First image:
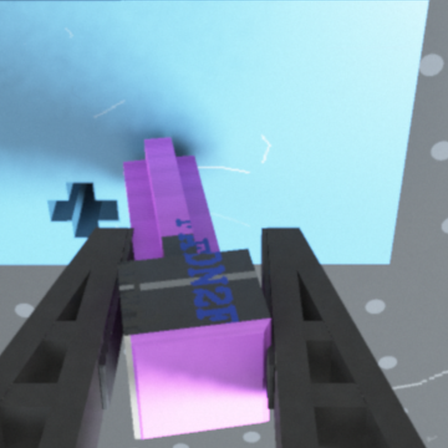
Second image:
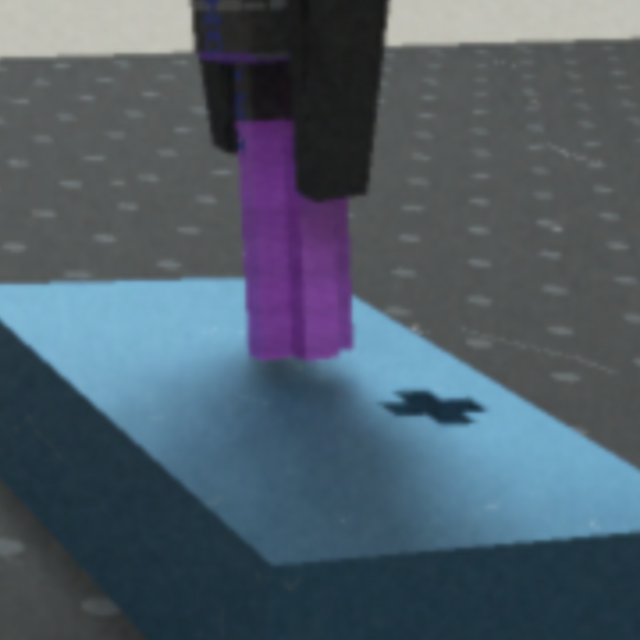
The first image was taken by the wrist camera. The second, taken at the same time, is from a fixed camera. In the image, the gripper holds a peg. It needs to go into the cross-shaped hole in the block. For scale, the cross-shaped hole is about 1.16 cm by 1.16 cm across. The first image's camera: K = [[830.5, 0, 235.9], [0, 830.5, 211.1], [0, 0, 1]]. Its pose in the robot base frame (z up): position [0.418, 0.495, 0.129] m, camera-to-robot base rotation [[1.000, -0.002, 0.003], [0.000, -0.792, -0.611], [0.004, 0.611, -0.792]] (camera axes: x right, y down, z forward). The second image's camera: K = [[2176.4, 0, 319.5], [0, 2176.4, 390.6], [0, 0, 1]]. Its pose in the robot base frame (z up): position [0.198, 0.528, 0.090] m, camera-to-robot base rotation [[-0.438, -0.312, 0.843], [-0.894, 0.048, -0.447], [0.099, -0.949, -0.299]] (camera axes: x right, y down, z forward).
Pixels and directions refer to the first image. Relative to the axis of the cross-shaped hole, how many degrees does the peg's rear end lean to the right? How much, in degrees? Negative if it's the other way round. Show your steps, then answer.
Tip at [159, 169]
30 mm back along its center line: [182, 287]
If it were straight, that would be at [143, 303]
The difference has a component of 34.8 px to the right
At about 7.81 px/mm, that's 34.8 / 7.81 = 4.5 mm
Its rear end leans asin(4.5 / 30) = 9° that way, so its tip points to the left
Final answer: 9

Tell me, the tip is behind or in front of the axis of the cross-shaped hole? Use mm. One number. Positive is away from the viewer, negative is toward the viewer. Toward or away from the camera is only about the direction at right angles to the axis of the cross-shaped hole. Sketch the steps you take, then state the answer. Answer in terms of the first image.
The first image: tip at [159, 169], cross-shaped hole at [83, 211]
The second image: tip at [301, 352], cross-shaped hole at [435, 406]
Let g be the gap along the axis, d the offset away from the first image's camera, and s the offset to the right in the first image
s ≈ 10.9 mm
In the first image it looks -9.0 mm out along the axis: 0.63 g + 0.78 d - 0.05 s = -9.0
In the second image it looks 4.2 mm out along the axis: 0.95 g + 0.09 d + 0.29 s = 4.2
Solving: g = 2.3 mm, d = -12.7 mm
Final answer: -12.7

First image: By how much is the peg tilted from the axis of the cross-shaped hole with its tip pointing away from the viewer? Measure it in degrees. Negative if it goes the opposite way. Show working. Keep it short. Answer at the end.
Tip at [159, 169]
30 mm back along its center line: [182, 287]
If it were straight, that would be at [143, 303]
The difference has a component of 18.8 px toward the viewer
At about 5.72 px/mm, that's 18.8 / 5.72 = 3.3 mm
Its rear end leans asin(3.3 / 30) = 6° that way, so its tip points away from the viewer
Final answer: 6

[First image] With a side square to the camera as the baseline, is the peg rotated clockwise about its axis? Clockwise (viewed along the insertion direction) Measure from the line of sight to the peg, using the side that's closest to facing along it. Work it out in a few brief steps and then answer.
Across its tip, its midline runs from [123, 173] to [195, 166]
Square to the camera, that would run from [124, 176] to [194, 163]
So it's rolled about 6° clockwise
Final answer: Yes

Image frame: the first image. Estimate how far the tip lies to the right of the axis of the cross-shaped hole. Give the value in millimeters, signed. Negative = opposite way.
10.9

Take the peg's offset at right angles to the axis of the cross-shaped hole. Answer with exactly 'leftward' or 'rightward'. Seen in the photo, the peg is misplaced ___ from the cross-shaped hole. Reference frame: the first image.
rightward
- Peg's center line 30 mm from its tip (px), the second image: [289, 83]
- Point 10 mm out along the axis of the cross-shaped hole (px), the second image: [445, 319]
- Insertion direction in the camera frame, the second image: [-0.10, 0.95, 0.30]
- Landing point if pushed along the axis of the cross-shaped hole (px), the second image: [299, 373]
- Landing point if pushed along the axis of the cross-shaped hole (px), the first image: [160, 161]
